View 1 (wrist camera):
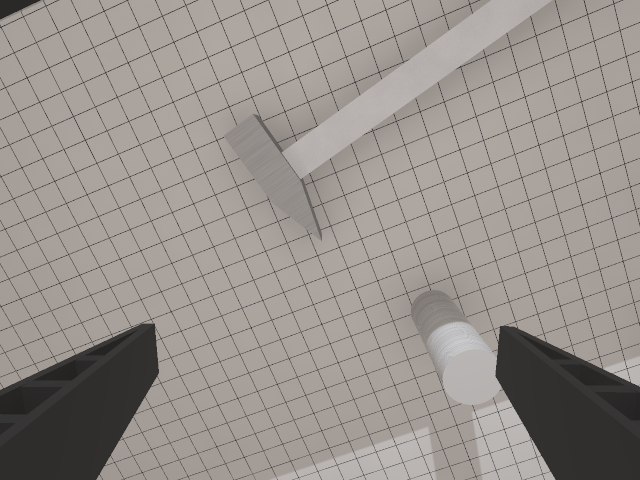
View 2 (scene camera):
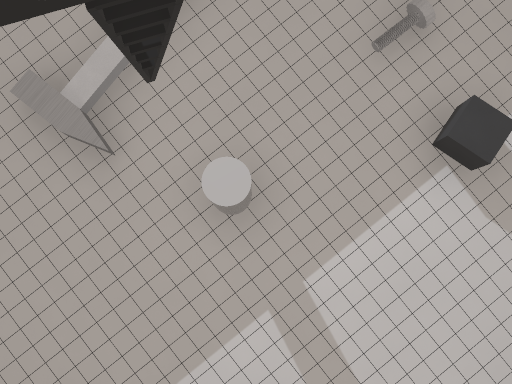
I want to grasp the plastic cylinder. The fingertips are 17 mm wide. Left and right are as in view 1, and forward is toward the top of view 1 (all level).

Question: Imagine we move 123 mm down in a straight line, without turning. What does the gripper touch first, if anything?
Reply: Nothing
